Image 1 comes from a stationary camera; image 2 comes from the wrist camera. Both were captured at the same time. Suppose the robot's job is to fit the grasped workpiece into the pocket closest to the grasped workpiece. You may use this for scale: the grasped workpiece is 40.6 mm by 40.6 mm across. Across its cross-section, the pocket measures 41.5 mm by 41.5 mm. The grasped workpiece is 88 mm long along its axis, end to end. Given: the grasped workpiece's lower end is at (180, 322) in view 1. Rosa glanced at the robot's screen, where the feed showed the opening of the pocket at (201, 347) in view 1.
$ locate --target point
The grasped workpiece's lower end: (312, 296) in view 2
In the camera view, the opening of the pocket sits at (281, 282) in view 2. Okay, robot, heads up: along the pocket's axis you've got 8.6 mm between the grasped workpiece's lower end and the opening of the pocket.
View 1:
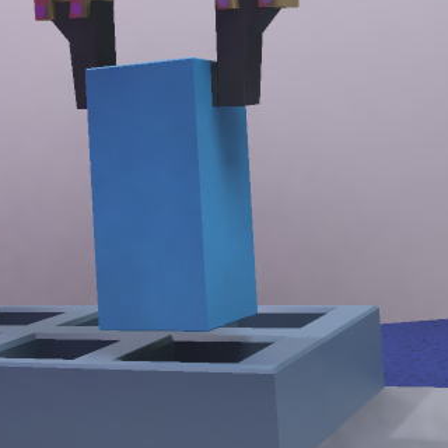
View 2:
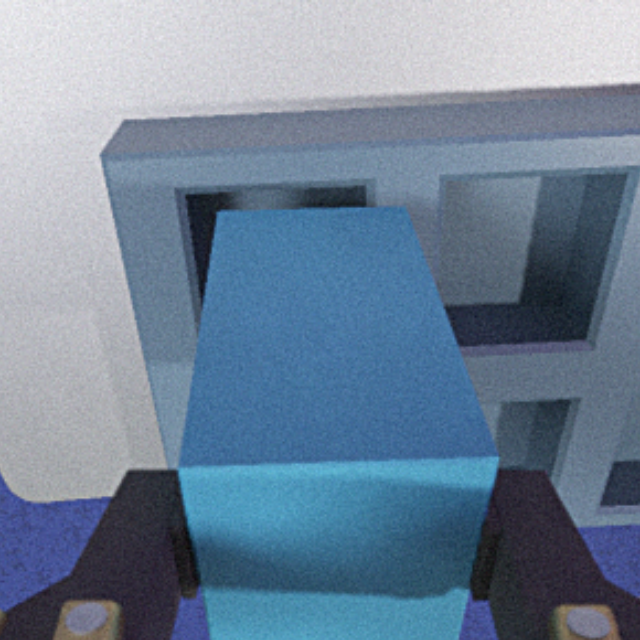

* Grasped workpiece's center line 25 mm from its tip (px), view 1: (176, 249)
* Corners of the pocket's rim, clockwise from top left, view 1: (118, 359), (173, 335), (279, 336), (233, 362)
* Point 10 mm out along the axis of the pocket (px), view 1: (199, 318)
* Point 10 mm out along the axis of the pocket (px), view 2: (281, 299)
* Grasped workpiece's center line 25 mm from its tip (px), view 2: (317, 351)
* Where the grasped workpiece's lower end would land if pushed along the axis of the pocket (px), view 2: (311, 282)
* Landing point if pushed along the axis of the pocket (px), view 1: (182, 347)
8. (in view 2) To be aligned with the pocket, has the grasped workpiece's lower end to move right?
No
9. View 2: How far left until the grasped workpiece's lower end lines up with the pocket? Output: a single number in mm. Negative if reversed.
7.4
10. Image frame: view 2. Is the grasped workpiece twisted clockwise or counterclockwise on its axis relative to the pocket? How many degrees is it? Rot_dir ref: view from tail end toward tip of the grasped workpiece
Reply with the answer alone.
1° clockwise
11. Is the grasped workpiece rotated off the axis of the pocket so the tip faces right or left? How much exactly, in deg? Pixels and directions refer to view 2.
0°
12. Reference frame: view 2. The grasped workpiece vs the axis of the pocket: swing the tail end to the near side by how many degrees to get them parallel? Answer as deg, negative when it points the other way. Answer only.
2
